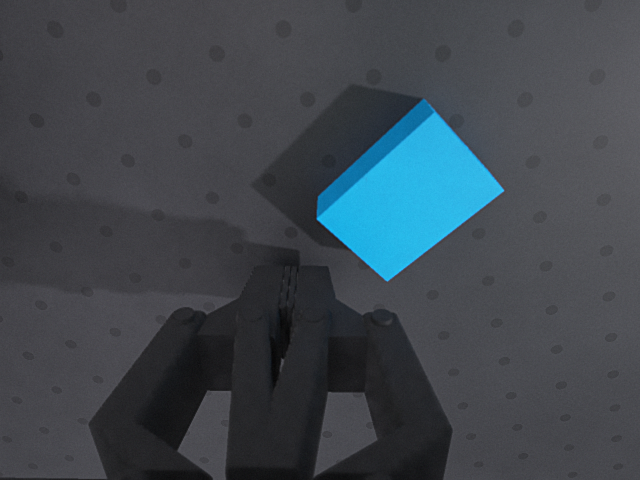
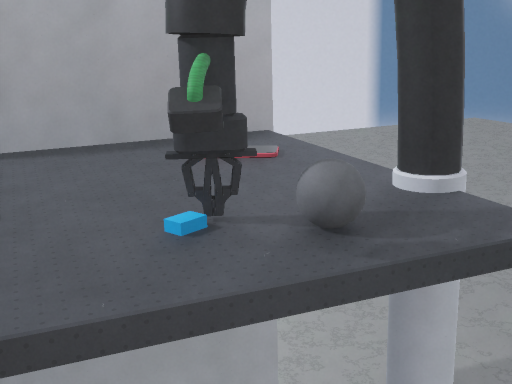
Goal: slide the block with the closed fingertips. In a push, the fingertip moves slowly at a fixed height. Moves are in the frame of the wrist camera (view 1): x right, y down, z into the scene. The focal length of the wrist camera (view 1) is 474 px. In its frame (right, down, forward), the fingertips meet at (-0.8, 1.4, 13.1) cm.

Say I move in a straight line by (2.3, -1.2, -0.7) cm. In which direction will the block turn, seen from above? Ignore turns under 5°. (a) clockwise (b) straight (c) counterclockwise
c
